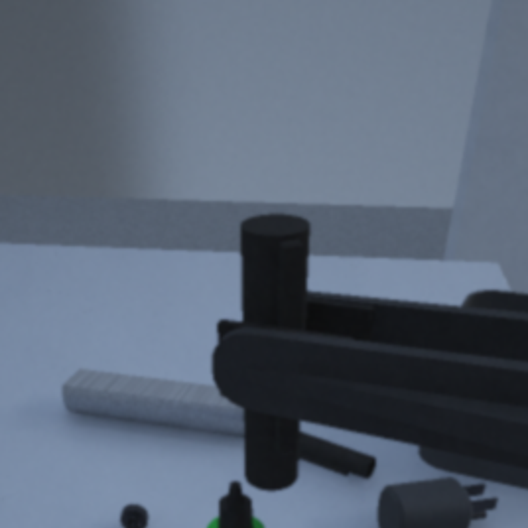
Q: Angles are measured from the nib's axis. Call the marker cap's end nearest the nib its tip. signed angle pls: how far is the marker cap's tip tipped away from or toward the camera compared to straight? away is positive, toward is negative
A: +2°

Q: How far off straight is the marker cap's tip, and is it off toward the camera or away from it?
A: 2°, away from the camera

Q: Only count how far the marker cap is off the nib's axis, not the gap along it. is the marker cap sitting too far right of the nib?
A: yes

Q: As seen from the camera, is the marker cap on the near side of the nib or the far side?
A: far

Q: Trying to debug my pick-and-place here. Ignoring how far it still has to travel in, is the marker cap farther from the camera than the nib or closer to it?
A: Farther

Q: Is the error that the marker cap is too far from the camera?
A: Yes
